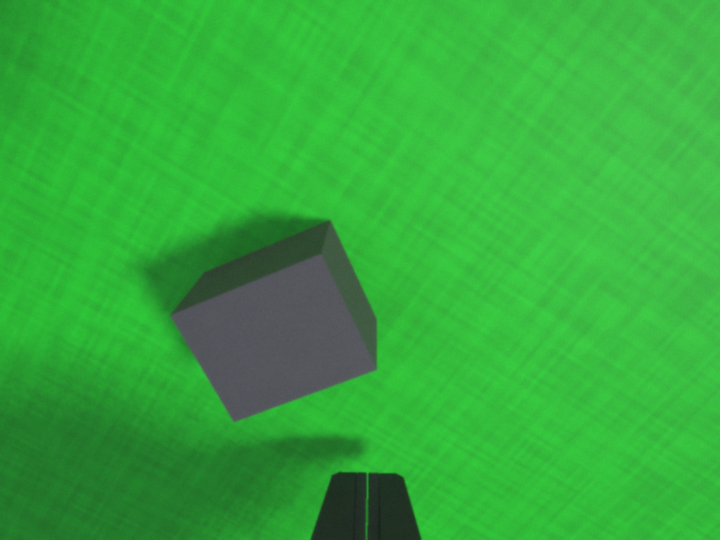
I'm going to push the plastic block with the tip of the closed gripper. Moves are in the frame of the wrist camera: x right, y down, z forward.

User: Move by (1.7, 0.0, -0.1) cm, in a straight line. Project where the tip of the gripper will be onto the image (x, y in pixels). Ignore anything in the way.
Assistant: (454, 478)

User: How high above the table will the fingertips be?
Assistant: 1.0 cm

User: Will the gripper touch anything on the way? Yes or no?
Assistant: No

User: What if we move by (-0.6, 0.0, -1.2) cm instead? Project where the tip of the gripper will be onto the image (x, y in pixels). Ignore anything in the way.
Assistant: (337, 502)
